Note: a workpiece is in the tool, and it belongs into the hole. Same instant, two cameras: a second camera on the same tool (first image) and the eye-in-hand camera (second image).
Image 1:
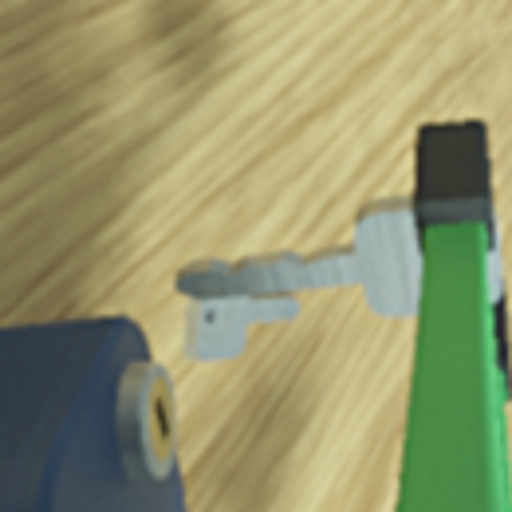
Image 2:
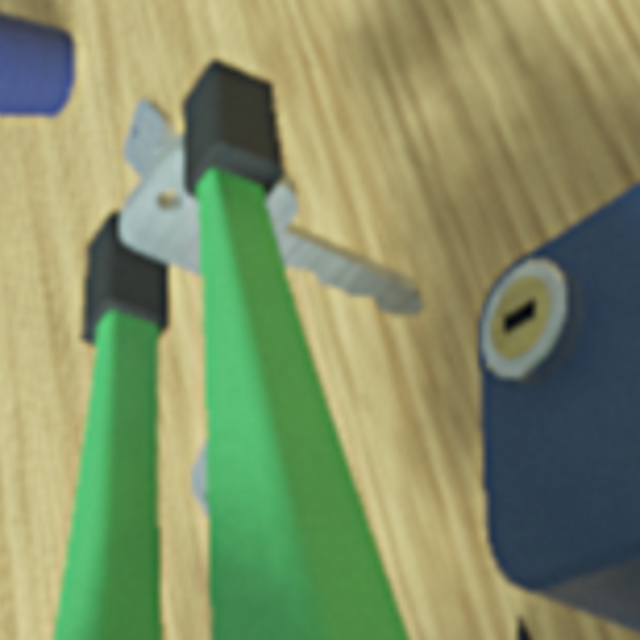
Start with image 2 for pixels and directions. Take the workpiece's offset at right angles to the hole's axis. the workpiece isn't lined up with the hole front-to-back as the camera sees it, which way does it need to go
forward, toward the camera
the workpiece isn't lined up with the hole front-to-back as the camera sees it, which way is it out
back, away from the camera
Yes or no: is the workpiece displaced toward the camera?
No
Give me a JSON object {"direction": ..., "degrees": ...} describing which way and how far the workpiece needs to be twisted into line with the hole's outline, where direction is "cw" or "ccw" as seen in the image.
{"direction": "cw", "degrees": 14}
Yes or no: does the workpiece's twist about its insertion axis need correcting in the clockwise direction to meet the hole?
Yes
